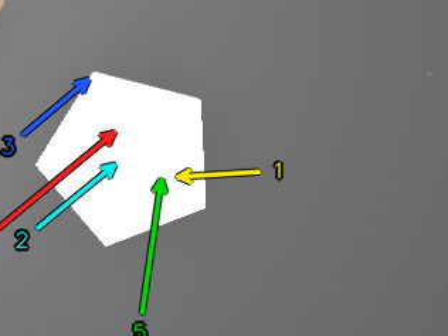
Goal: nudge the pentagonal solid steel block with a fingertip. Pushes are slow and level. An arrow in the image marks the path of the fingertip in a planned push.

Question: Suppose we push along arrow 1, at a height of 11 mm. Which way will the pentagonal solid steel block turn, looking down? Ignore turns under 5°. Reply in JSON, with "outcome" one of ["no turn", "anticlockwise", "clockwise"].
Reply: {"outcome": "clockwise"}
